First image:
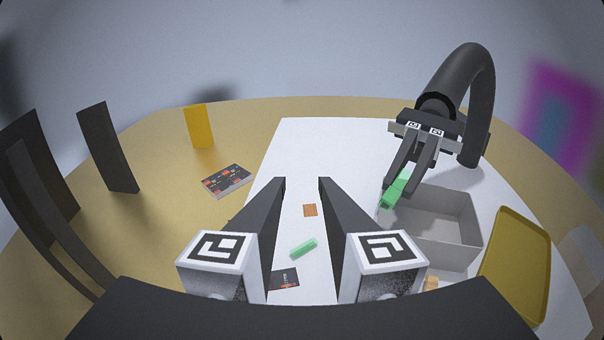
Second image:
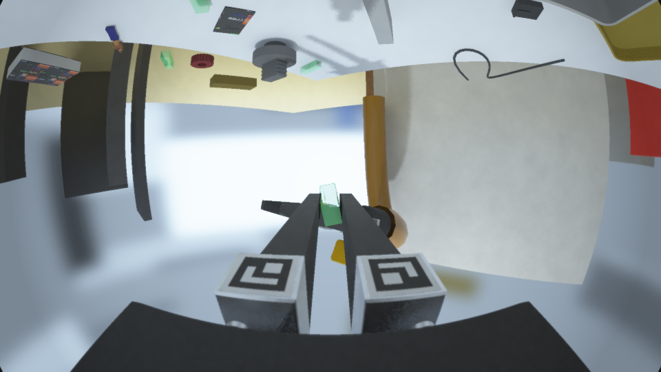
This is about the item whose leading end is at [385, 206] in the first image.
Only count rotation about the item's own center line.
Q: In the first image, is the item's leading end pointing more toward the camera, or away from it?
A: Toward
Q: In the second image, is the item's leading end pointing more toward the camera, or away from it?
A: Away
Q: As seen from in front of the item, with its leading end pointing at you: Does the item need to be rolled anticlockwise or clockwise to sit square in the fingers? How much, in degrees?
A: 11 degrees anticlockwise
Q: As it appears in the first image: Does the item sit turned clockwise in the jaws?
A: Yes
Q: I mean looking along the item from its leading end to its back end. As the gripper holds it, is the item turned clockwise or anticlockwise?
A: Clockwise
